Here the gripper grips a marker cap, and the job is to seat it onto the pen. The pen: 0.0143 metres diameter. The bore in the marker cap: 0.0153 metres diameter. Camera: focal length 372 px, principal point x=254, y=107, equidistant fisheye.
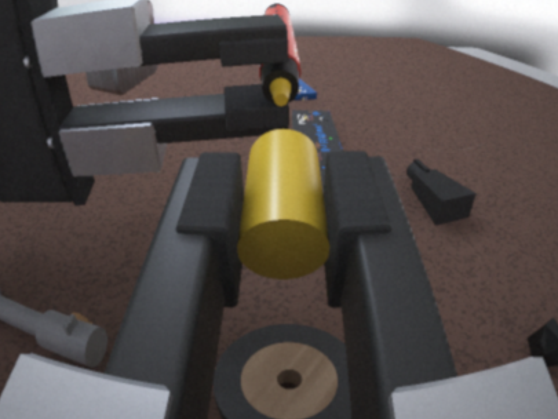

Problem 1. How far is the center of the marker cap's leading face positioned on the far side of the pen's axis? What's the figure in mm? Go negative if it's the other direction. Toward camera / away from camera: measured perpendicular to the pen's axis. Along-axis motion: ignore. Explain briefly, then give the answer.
Leading end at x=283, y=158, pen at x=281, y=99
Gap along the axis ≈ 26.0 mm
Pushed straight on, it lands at x=281, y=113
Its miss has a component of 13.5 px away from the camera
Scale that way ≈ 2.79 px/mm
Offset = 13.5 / 2.79 = 4.8 mm
Final answer: 4.8
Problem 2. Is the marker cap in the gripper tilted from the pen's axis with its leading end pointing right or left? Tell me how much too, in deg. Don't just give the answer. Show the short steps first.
Leading end at x=283, y=158
30 mm back along its center line: x=283, y=241
If it were straight, that would be at x=286, y=241
The difference has a component of 2.9 px left
At about 5.03 px/mm, that's 2.9 / 5.03 = 0.6 mm
Its rear end leans asin(0.6 / 30) = 1° that way, so its leading end points right
Final answer: Right, 1°
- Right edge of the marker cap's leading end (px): x=317, y=157
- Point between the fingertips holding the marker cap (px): x=283, y=194
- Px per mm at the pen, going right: 3.1
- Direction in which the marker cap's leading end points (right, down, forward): [0.06, -0.44, 0.89]
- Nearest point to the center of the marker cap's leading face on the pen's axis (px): x=283, y=142
